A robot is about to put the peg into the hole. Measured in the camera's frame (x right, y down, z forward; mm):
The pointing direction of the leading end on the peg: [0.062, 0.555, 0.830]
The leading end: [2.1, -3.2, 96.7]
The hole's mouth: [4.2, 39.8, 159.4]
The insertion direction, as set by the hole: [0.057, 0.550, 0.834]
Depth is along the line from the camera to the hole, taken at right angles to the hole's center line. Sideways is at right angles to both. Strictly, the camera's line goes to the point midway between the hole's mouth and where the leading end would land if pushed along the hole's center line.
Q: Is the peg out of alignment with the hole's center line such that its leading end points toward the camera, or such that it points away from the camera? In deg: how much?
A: 0 degrees

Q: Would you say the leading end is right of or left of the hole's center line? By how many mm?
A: Right, 2.3 mm

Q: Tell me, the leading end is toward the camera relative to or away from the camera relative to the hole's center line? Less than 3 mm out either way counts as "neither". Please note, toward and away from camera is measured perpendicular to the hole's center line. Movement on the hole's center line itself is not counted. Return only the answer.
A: neither

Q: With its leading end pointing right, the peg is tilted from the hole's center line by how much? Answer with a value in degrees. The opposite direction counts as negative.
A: 0
